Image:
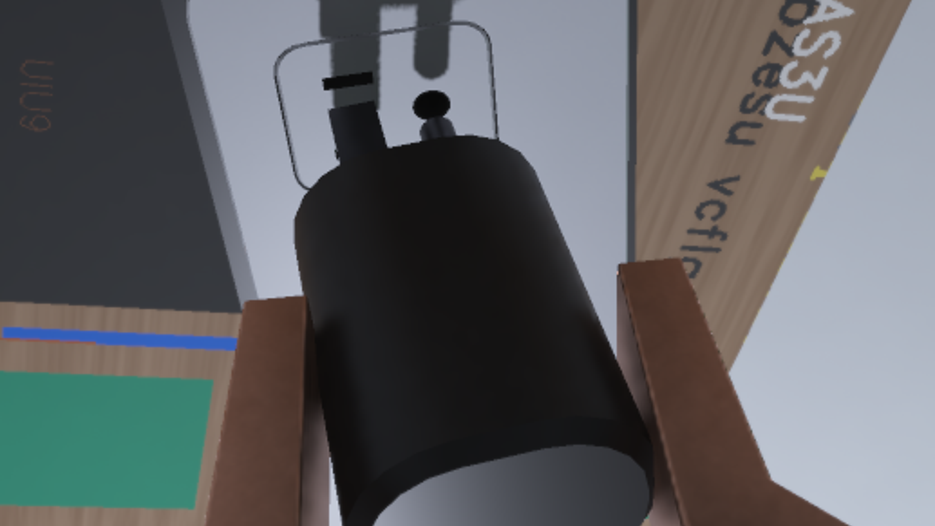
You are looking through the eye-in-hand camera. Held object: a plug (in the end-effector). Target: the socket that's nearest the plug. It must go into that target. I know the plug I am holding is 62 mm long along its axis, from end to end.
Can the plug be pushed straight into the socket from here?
Not yet. Swing the plug's rear end 4.9° to the left, pivoting on its tip. Then push it straight in.

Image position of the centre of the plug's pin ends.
(394, 136)

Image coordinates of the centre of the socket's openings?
(390, 111)

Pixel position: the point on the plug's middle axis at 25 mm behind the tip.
(431, 263)

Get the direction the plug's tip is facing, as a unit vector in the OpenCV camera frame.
[-0.19, -0.55, 0.81]

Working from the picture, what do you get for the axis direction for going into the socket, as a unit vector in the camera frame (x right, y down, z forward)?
[-0.10, -0.57, 0.81]

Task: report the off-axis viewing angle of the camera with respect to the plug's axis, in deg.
39.5

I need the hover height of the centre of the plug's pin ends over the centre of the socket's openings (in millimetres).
5.5

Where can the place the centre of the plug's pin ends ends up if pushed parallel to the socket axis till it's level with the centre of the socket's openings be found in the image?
(390, 112)

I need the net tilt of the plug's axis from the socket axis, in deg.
5.0
